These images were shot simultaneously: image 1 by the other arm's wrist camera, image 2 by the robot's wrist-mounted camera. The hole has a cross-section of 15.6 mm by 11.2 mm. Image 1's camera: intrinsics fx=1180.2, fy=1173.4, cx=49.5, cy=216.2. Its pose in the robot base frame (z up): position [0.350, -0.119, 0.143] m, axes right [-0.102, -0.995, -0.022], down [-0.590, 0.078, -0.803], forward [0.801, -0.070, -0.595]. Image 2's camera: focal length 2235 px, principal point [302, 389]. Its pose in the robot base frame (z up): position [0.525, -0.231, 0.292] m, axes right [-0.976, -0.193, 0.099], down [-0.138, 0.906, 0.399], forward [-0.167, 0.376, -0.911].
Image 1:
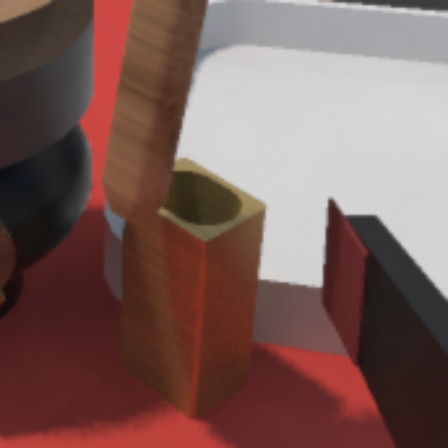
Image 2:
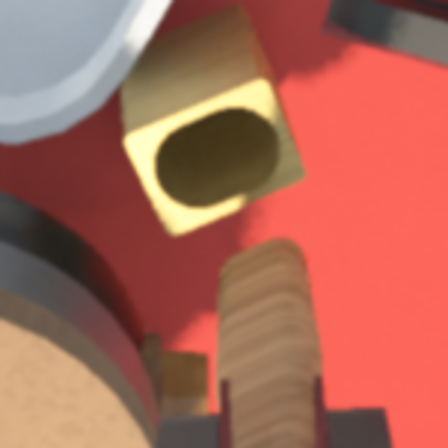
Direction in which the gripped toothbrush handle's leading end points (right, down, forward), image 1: [-0.13, 0.86, 0.49]
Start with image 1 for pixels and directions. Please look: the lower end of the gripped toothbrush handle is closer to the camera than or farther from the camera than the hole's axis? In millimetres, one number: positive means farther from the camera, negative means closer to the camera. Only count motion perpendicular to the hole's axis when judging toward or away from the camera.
-9.6
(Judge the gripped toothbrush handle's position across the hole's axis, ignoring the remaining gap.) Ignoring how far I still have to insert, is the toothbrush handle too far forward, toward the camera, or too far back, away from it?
It's too far forward.
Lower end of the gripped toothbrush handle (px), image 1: [129, 213]
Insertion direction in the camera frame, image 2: [-0.10, -0.40, 0.91]
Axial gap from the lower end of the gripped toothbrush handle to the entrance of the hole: 3.3 mm
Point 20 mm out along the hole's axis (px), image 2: [228, 212]
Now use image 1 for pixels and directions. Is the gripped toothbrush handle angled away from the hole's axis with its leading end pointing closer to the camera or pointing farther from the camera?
Closer
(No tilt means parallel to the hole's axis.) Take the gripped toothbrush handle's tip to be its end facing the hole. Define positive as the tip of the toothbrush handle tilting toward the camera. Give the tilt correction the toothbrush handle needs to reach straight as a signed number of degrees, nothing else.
-8
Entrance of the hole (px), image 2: [216, 158]
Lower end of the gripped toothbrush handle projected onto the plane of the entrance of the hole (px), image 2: [260, 255]
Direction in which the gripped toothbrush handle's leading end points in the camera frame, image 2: [-0.03, -0.23, 0.97]
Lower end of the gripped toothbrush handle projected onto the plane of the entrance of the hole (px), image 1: [128, 232]
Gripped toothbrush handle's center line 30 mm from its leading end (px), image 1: [166, 20]
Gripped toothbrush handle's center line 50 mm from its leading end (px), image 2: [267, 352]
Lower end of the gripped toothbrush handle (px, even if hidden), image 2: [262, 264]
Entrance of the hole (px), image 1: [194, 197]
